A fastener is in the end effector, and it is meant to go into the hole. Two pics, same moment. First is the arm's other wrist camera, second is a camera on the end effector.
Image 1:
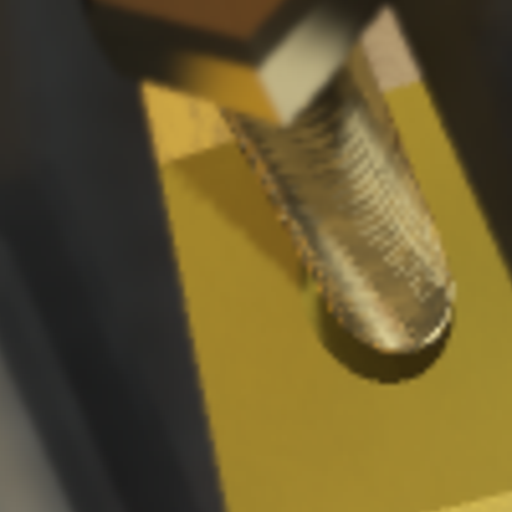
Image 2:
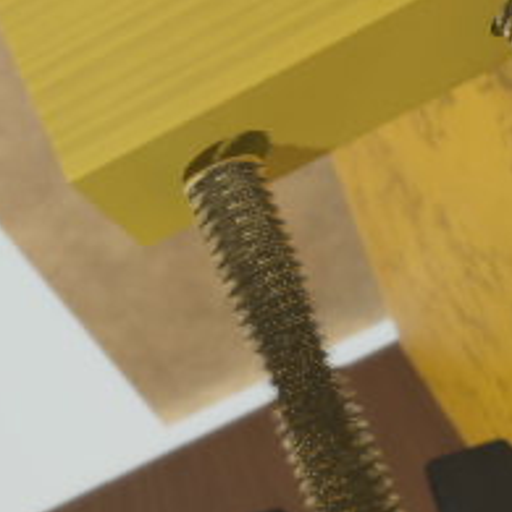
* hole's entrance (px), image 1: (374, 289)
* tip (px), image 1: (386, 278)
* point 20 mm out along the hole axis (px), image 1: (293, 215)
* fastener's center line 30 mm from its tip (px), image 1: (286, 69)
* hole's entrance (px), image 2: (227, 161)
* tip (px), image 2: (221, 173)
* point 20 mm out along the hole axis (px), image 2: (325, 352)
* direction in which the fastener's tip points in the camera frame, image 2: [-0.36, -0.93, 0.12]
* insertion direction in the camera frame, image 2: [-0.42, -0.88, 0.23]
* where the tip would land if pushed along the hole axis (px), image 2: (218, 167)
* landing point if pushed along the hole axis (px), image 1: (389, 280)
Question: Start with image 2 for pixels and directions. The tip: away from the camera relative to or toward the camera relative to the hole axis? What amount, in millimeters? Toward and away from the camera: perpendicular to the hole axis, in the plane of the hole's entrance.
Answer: 0 mm
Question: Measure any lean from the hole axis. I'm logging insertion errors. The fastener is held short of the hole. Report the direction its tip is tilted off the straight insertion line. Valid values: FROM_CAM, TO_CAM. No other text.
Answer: TO_CAM
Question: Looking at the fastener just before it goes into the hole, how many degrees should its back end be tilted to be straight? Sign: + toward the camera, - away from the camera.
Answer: +6°
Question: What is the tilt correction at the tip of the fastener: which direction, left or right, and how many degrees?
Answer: Left, 5°
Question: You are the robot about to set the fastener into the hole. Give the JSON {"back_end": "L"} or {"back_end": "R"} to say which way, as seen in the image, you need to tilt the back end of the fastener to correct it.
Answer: {"back_end": "R"}
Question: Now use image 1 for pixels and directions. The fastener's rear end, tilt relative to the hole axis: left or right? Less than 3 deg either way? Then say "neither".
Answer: right
